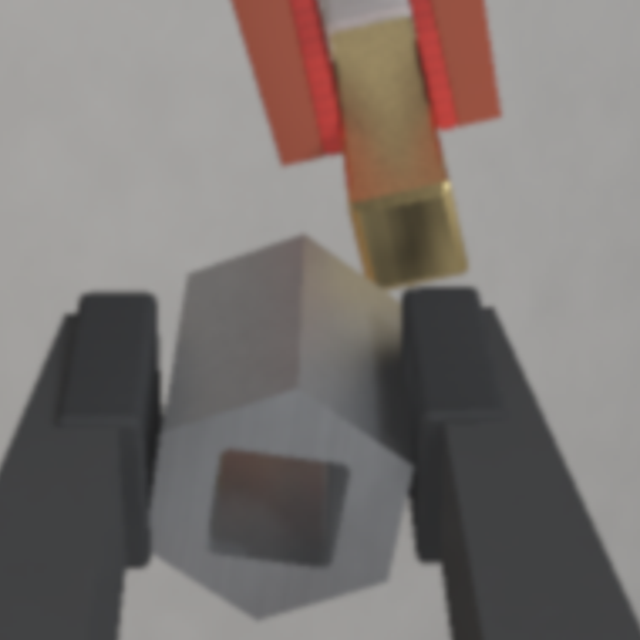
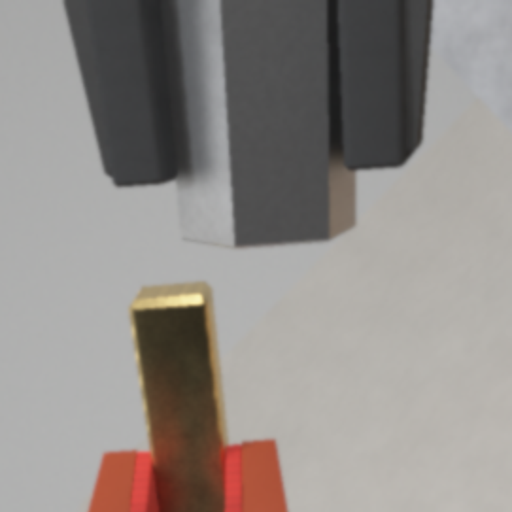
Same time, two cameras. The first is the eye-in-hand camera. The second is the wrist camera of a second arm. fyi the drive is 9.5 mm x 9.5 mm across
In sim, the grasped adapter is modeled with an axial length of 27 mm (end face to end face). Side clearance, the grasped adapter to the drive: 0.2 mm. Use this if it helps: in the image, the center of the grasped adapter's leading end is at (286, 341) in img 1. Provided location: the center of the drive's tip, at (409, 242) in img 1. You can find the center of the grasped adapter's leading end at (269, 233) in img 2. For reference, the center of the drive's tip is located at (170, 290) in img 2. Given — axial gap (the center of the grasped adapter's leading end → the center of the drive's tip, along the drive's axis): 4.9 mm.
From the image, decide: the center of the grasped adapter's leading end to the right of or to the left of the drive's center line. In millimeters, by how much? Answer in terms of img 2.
Right, 12.8 mm
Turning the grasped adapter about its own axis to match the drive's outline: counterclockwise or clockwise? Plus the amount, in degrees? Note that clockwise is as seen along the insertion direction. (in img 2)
Counterclockwise, 22°
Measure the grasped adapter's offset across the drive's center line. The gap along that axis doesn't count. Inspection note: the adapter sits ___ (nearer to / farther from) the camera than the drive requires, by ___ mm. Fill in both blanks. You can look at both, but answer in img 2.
Farther from, 3.7 mm
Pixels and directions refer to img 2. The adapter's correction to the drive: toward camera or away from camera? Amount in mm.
Toward camera, 3.7 mm.
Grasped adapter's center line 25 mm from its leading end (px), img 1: (277, 497)
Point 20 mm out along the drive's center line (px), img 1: (428, 350)
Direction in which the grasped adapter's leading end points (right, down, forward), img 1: [0.04, -0.30, 0.95]
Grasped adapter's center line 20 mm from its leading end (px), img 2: (261, 50)
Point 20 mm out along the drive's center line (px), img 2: (147, 109)
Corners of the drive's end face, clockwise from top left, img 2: (142, 286), (205, 280), (200, 294), (133, 300)
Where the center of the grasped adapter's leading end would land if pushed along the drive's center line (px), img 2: (272, 274)
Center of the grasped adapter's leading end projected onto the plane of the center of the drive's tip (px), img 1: (285, 315)
